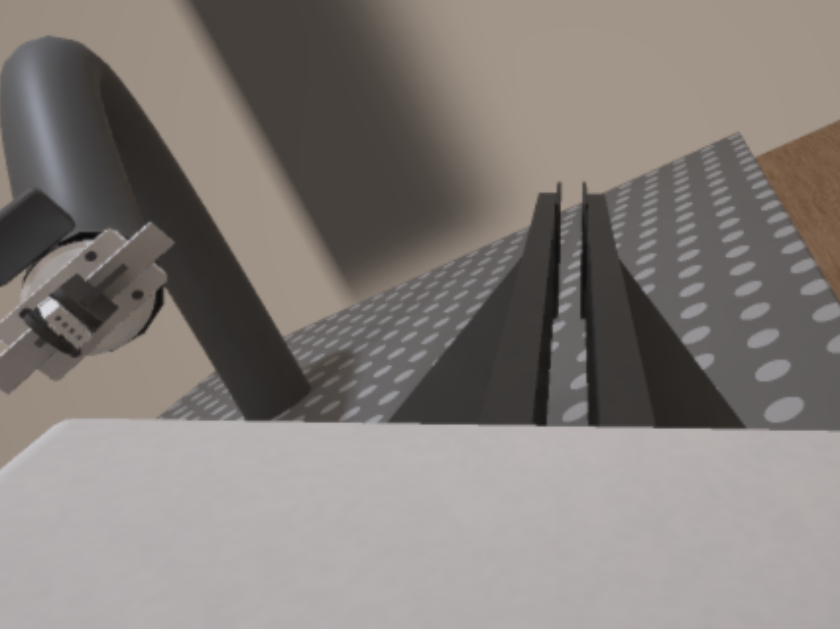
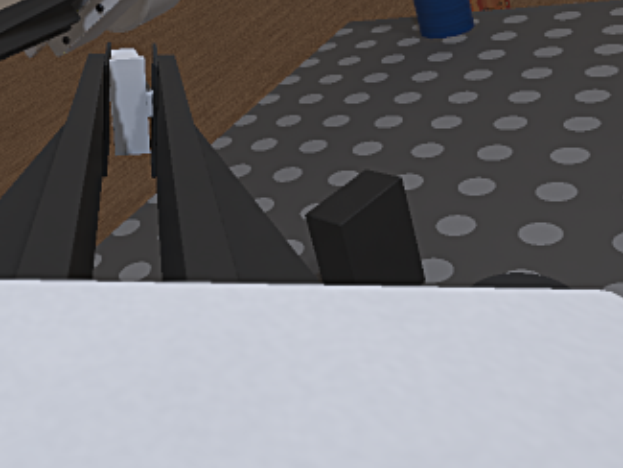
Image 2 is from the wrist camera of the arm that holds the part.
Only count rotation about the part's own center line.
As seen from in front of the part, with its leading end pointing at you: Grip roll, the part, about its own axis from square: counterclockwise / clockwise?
Clockwise
